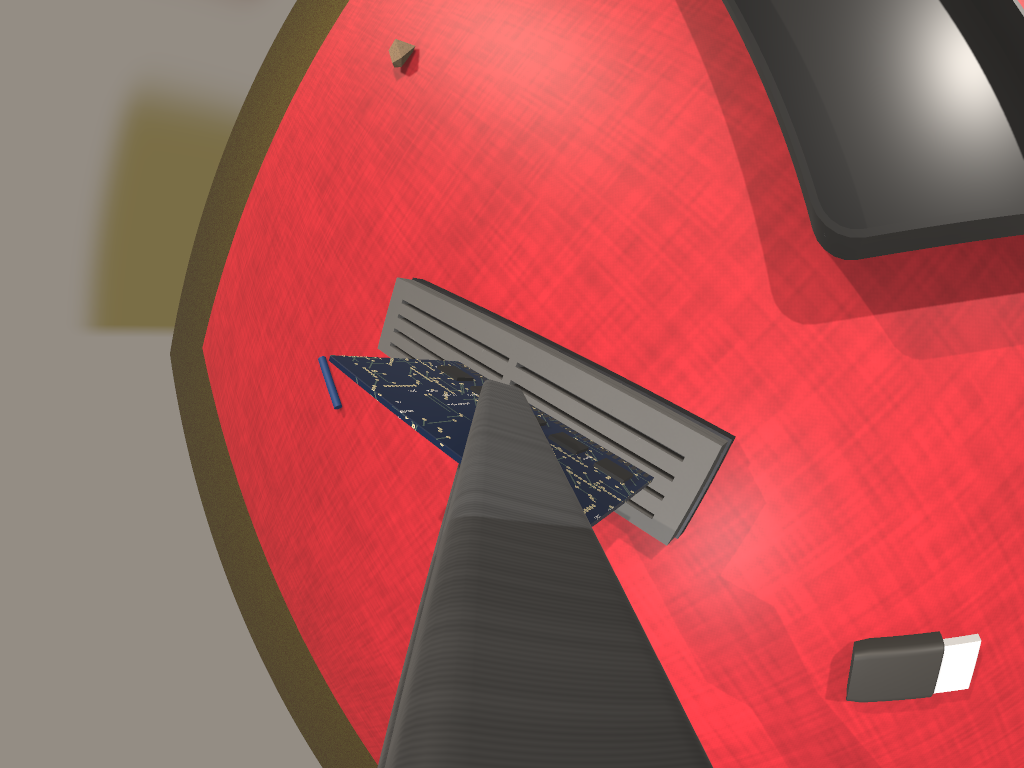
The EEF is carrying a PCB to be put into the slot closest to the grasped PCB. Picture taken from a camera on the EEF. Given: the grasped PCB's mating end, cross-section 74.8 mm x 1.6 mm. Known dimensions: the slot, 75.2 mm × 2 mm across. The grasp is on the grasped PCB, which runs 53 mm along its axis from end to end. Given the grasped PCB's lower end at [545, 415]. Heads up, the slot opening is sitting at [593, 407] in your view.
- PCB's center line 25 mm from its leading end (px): [498, 422]
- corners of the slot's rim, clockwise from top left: [519, 363], [682, 455], [679, 460], [517, 368]
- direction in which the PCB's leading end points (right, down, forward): [0.54, -0.01, 0.84]
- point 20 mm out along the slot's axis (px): [564, 412]
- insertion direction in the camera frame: [0.61, -0.03, 0.79]
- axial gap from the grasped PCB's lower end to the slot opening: 31 mm
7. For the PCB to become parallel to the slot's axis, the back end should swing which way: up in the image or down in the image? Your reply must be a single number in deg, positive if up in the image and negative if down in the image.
-1
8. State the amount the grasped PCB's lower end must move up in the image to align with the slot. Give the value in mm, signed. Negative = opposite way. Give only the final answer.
0
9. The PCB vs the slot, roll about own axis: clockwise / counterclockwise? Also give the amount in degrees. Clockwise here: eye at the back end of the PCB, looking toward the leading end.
1° clockwise
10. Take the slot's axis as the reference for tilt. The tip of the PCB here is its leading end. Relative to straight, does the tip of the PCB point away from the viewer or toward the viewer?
away
